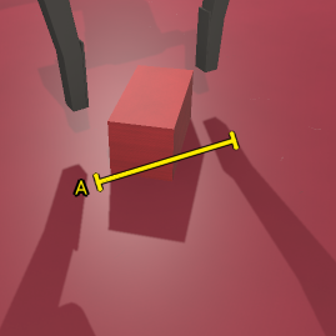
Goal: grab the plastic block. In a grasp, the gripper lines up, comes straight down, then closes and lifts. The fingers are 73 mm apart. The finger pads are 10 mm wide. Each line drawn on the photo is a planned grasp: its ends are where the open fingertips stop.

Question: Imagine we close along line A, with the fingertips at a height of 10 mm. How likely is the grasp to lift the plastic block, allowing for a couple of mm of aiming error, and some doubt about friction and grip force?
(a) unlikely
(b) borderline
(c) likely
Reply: a
